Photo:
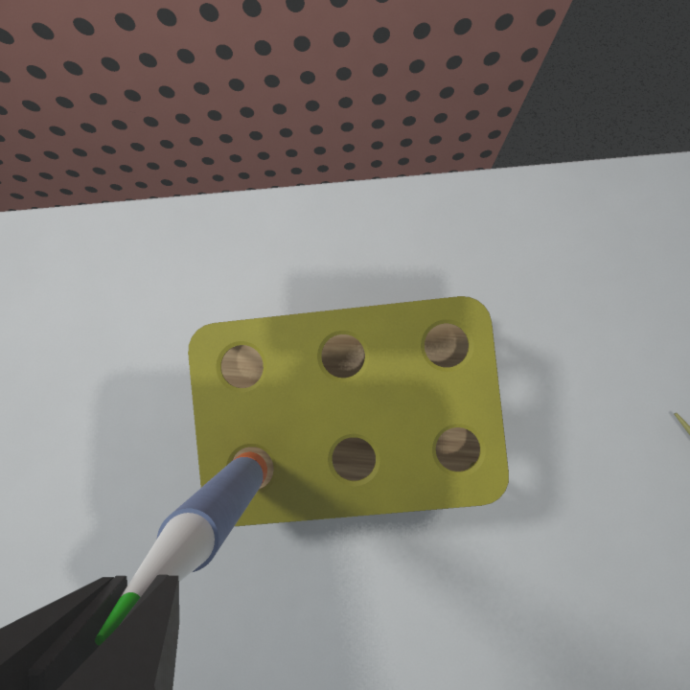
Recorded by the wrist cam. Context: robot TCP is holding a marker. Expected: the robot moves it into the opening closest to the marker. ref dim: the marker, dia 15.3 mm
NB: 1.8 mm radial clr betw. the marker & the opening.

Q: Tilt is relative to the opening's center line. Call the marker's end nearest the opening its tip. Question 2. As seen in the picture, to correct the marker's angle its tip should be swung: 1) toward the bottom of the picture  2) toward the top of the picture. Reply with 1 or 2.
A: 2

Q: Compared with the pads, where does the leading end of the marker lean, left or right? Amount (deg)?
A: 0°

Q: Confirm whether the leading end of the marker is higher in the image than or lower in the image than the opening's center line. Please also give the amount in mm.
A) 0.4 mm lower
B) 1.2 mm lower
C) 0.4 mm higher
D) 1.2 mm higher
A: D

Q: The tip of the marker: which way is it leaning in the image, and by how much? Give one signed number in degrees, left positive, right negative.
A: 3°

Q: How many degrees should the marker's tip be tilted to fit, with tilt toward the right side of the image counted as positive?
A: 3°

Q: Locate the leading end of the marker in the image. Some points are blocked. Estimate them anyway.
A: (249, 469)

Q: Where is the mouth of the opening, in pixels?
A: (251, 469)

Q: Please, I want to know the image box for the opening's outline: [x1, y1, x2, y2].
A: [229, 447, 273, 491]

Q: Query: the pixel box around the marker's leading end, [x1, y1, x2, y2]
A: [233, 453, 265, 486]

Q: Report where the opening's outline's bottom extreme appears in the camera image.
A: (251, 491)

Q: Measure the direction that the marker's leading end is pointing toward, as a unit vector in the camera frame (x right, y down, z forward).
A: [-0.01, 0.08, 1.00]

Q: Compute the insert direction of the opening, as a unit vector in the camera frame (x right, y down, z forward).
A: [0.05, 0.02, 1.00]

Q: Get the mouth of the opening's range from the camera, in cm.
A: 18.6 cm

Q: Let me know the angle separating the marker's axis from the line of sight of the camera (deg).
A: 18°

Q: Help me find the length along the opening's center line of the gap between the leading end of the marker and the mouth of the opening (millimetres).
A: 4.8 mm

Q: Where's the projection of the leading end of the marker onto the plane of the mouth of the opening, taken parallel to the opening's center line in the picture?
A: (252, 466)

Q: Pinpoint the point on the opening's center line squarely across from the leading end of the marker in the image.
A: (248, 472)
